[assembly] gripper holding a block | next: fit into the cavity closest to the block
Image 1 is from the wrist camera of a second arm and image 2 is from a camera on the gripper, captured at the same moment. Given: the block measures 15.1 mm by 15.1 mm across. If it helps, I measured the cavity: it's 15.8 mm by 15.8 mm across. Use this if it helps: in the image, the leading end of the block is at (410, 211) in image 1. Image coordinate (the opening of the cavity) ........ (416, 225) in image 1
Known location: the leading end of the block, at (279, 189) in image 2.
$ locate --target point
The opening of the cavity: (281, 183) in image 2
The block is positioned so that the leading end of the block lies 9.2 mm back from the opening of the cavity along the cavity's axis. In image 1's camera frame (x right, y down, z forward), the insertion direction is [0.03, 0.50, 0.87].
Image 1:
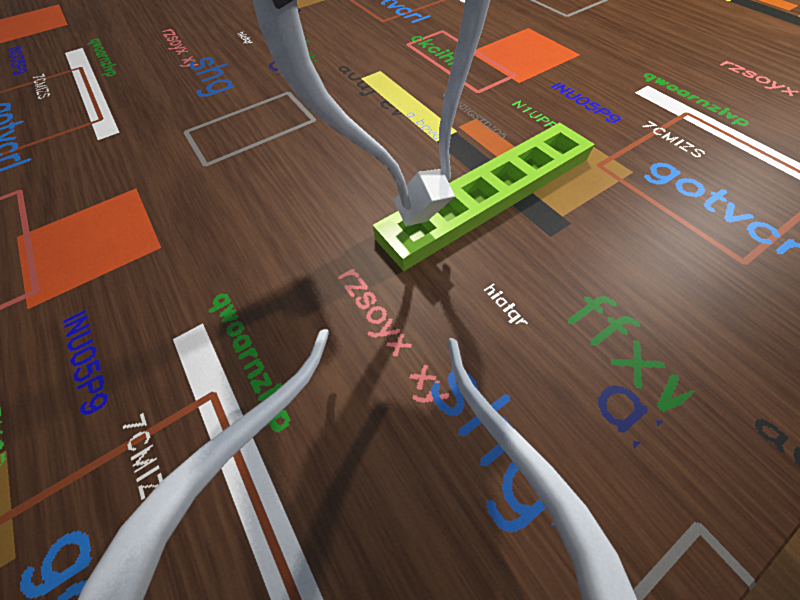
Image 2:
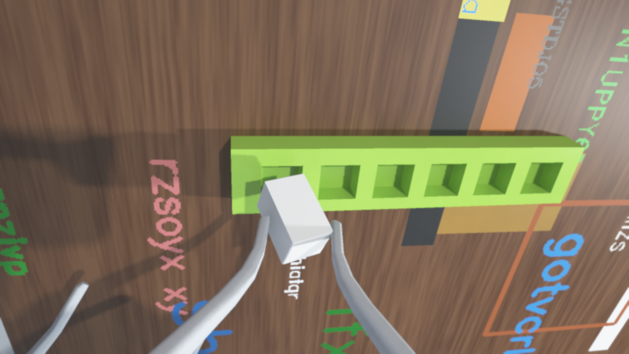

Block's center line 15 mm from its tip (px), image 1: (425, 195)
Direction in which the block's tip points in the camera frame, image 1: [-0.47, 0.29, 0.83]
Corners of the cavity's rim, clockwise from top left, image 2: (261, 166), (303, 165), (300, 200), (260, 201)
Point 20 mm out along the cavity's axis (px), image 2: (287, 213)
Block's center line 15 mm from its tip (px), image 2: (295, 223)
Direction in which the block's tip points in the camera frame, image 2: [-0.41, -0.79, 0.46]
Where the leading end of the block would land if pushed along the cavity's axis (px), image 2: (277, 176)
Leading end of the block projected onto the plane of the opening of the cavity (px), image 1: (410, 223)
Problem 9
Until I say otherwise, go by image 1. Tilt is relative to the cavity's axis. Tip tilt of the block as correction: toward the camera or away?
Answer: As correction, the tip should be tilted 10.2° toward the camera.
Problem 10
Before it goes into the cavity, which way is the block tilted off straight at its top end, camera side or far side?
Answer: Camera side
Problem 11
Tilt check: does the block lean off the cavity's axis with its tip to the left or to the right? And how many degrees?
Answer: 30.0 degrees left
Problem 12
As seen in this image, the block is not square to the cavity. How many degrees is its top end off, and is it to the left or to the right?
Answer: 30.0 degrees, to the right
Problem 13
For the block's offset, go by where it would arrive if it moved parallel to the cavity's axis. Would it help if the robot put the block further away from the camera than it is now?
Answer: No
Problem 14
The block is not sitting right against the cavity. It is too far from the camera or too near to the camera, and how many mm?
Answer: Too far from the camera, by 1.6 mm.
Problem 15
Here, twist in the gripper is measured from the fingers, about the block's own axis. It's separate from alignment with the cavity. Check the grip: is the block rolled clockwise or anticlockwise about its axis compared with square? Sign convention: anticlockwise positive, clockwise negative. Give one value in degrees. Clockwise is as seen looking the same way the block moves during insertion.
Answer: -14.6
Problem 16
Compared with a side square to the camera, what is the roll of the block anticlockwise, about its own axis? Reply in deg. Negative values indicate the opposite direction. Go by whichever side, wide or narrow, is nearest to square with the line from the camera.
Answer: -24.9
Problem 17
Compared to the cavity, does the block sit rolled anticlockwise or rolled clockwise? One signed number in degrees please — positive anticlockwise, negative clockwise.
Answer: -5.0
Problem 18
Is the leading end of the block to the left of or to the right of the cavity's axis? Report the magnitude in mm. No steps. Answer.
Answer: 3.5 mm left
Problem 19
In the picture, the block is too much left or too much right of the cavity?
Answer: Too much left
